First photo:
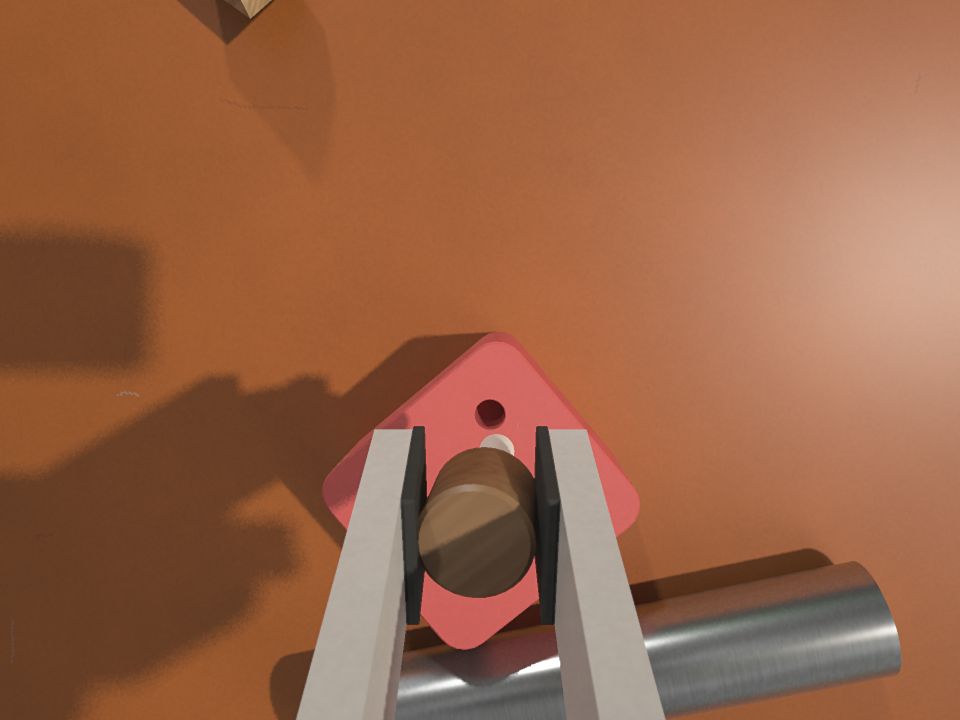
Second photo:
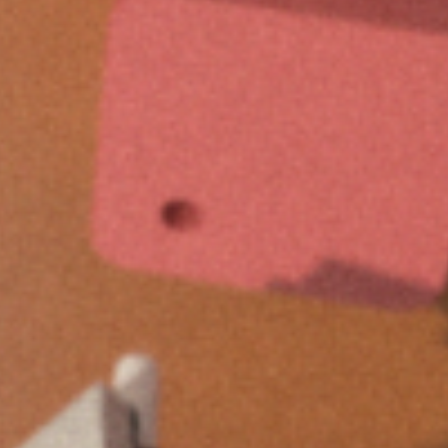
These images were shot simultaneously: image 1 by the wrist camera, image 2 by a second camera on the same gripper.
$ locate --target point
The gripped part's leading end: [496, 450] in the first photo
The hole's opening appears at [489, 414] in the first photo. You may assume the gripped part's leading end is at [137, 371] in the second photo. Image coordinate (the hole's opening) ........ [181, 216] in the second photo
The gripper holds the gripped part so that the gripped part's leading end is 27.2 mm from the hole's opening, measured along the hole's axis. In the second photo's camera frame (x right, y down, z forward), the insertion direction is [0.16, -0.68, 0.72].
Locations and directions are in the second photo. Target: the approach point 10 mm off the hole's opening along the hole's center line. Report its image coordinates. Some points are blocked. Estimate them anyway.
[170, 272]
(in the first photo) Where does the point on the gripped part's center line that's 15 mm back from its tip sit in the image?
[486, 493]
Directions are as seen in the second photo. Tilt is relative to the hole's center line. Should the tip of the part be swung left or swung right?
It should be swung right.
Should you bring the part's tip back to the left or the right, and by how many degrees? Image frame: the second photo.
The right, 6°
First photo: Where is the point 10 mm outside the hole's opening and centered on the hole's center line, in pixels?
[488, 426]
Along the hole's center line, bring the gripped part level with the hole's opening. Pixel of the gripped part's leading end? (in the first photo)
[499, 414]
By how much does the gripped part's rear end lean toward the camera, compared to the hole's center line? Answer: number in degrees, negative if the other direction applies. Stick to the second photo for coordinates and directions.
2
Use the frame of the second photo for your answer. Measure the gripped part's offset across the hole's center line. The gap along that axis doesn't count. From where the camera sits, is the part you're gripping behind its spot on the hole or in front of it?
In front
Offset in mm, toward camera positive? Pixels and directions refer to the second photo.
0.9 mm
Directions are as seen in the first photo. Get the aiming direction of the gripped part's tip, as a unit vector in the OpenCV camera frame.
[0.10, -0.20, 0.98]
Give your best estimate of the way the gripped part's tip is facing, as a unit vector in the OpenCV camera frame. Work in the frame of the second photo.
[0.05, -0.67, 0.74]
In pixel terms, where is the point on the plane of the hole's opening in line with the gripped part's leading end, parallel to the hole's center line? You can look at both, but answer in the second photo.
[171, 208]
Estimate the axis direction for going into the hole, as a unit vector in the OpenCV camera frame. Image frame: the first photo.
[0.04, -0.10, 0.99]
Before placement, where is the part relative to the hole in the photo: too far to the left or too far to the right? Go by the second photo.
It's too far to the left.
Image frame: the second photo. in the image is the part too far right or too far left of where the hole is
too far left
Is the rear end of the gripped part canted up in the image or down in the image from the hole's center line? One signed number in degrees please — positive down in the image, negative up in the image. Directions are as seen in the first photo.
6
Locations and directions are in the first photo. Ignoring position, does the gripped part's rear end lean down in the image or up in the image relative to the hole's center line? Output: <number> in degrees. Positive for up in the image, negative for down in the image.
-6
